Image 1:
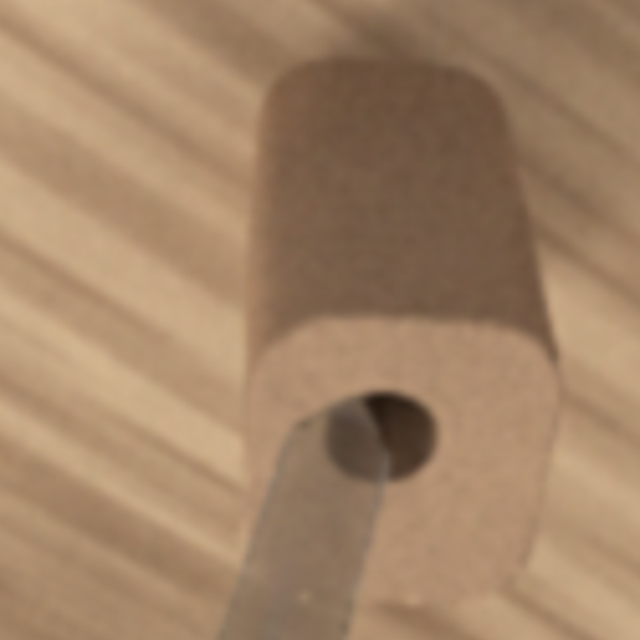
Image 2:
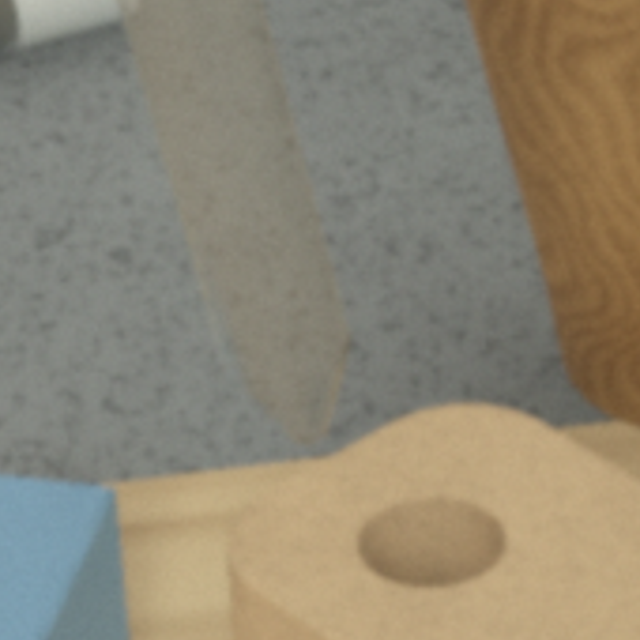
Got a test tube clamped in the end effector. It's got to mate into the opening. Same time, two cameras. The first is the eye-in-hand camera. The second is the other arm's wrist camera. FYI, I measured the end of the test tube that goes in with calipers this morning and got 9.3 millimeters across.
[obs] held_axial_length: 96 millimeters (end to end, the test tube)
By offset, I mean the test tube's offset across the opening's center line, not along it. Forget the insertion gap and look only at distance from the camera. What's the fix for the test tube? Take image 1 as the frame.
Move it away from the camera.
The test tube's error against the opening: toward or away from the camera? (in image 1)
Toward
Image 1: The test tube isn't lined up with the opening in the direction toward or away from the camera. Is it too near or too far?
Too near
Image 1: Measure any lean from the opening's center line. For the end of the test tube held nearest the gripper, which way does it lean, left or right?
left
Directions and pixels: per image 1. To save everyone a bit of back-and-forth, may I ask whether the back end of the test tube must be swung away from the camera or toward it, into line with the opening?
Away
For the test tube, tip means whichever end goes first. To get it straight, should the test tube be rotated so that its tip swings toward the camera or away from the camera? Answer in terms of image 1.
Toward the camera
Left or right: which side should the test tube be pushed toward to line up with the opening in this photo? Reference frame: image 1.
right
